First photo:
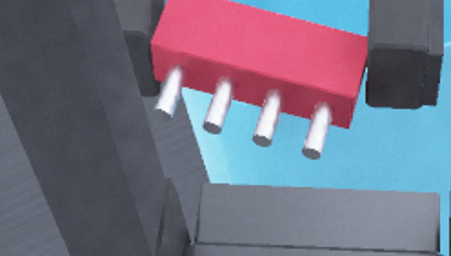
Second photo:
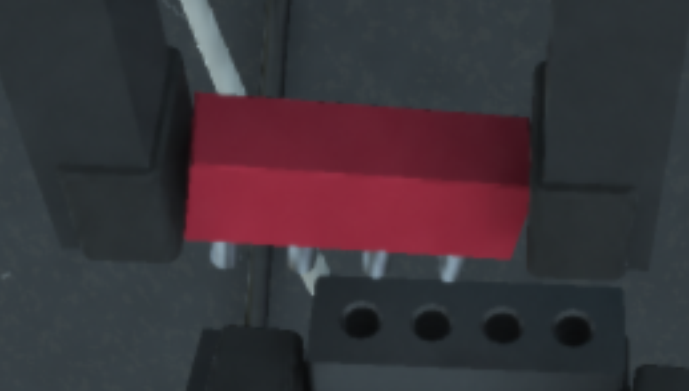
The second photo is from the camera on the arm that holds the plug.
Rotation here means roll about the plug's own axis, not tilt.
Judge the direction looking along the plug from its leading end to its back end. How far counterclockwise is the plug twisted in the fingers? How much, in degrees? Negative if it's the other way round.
-6
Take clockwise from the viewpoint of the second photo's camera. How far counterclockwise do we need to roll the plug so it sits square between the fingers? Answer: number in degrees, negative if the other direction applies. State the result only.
-6
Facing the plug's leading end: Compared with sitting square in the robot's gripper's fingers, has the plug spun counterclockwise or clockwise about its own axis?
Clockwise
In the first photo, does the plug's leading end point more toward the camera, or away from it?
Toward
